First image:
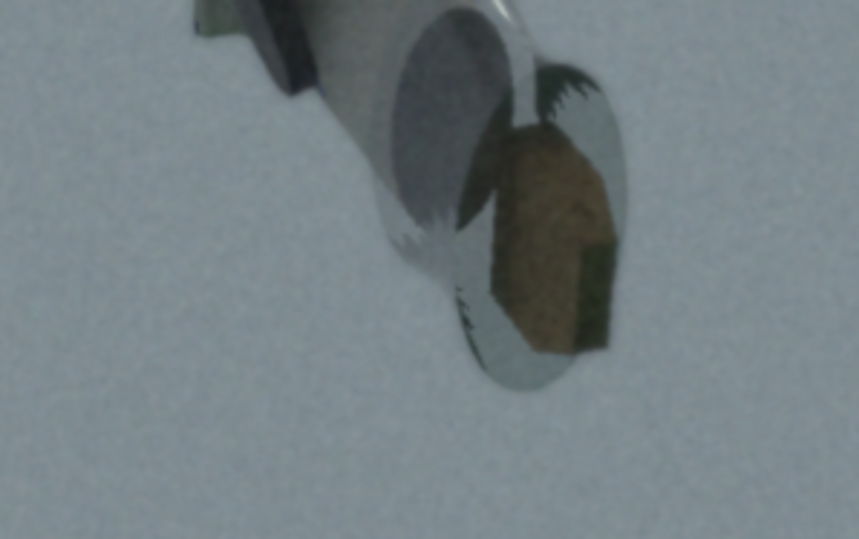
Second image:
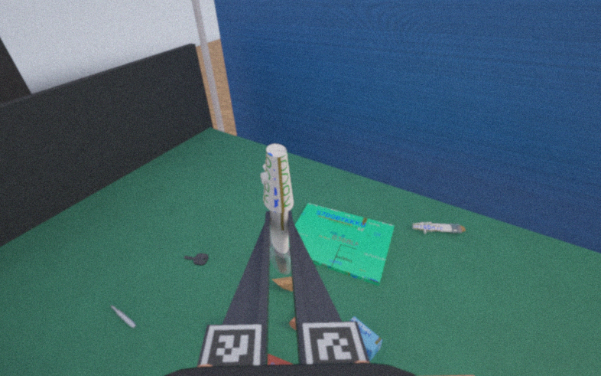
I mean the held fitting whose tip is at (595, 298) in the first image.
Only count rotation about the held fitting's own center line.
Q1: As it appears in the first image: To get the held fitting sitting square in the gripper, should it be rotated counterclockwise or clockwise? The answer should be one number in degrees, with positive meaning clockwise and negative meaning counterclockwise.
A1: -19
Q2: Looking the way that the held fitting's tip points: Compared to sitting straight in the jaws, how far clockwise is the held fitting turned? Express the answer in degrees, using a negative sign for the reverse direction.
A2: -19
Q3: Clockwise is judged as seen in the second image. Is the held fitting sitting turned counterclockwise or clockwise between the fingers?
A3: counterclockwise
